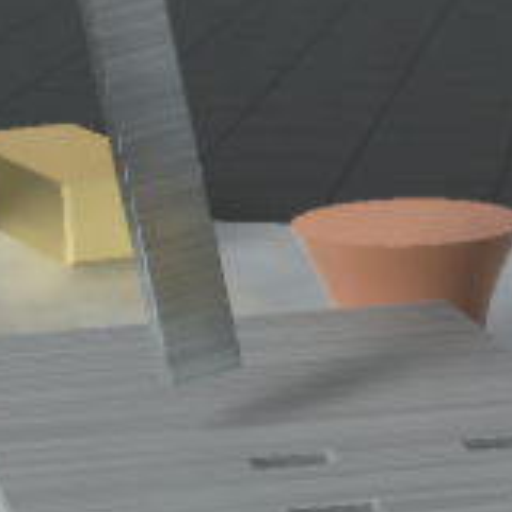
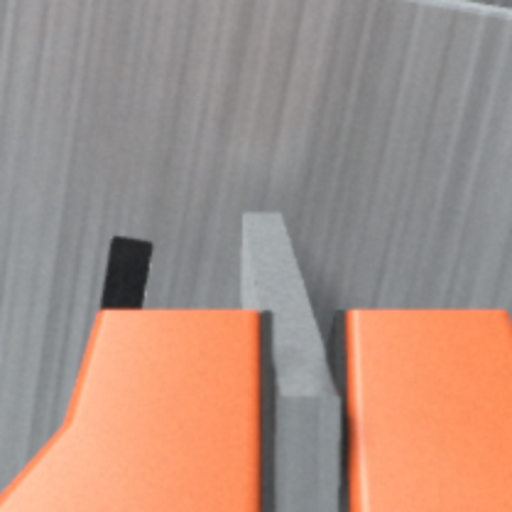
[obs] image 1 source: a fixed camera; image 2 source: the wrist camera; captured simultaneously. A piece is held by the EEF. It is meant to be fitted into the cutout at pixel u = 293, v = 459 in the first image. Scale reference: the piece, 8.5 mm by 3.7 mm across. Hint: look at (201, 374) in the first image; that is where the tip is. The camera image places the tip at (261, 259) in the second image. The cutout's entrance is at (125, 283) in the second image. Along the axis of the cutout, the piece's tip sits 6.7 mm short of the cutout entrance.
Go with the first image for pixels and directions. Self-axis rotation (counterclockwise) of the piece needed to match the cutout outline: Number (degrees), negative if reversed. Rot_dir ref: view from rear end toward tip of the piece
-10

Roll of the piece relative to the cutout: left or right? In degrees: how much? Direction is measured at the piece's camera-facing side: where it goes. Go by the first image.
Right, 10°

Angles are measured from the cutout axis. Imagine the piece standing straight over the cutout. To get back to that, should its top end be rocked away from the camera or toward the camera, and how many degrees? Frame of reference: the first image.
Away from the camera, 2 degrees.

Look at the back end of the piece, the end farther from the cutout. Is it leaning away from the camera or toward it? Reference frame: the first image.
Toward it

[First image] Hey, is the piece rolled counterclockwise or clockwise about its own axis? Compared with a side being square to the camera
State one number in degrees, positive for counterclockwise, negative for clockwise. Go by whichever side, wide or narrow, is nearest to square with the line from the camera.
+18

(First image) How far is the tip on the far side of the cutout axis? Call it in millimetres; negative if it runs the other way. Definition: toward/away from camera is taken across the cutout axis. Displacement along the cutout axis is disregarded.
+10.3

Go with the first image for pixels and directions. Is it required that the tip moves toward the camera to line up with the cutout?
Yes

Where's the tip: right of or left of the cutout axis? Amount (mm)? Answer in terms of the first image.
Left, 9.3 mm

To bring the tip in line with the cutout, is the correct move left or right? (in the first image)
Right

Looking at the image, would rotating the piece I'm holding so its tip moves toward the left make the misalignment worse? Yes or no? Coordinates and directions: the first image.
No

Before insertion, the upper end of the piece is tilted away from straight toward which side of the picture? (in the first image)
Left
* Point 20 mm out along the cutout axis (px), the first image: (286, 272)
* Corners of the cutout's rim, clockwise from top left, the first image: (247, 457), (330, 450), (340, 461), (256, 468)
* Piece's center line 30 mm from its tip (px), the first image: (145, 108)
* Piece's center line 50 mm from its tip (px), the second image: (290, 389)
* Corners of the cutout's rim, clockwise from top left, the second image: (112, 236), (154, 243), (139, 328), (98, 321)
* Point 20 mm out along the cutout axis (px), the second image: (114, 361)
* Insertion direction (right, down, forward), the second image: [0.02, -0.45, 0.89]
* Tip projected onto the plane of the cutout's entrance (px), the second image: (260, 235)
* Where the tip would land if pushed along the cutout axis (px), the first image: (204, 434)

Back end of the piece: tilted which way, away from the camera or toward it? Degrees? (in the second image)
Toward the camera, 9°

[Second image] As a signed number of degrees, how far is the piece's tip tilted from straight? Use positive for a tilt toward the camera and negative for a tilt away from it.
-9°

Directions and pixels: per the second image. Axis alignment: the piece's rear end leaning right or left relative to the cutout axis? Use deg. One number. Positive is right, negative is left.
+1
